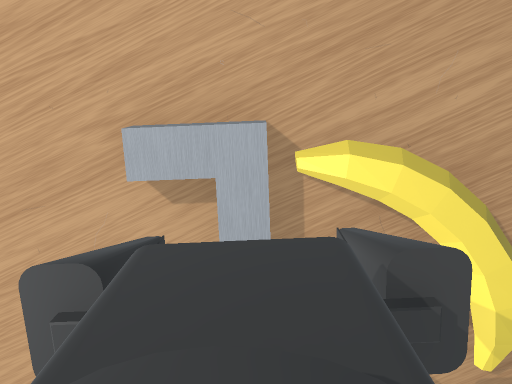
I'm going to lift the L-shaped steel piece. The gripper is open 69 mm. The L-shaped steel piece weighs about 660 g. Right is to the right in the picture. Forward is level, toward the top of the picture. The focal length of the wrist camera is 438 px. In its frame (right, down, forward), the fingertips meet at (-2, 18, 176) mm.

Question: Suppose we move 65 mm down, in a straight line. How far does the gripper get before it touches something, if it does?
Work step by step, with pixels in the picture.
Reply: Path of the gripper's tip: (250, 237) to (252, 199)
Height above the table: 76 mm to 11 mm
Nothing is in the way.
Answer: All the way

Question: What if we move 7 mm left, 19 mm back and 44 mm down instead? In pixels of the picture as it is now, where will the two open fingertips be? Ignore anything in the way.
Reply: (171, 247) and (306, 242)

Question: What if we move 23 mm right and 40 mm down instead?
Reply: (227, 214) and (368, 208)

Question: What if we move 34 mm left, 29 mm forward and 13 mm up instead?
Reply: (60, 175) and (251, 167)

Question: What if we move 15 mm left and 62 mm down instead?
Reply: (160, 204) and (287, 198)

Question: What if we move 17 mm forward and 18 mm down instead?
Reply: (171, 190) and (330, 183)

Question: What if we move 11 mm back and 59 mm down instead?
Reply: (188, 224) and (316, 219)

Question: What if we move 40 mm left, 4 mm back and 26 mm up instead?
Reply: (35, 276) and (234, 267)

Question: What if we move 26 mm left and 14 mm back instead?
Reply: (103, 274) and (271, 267)
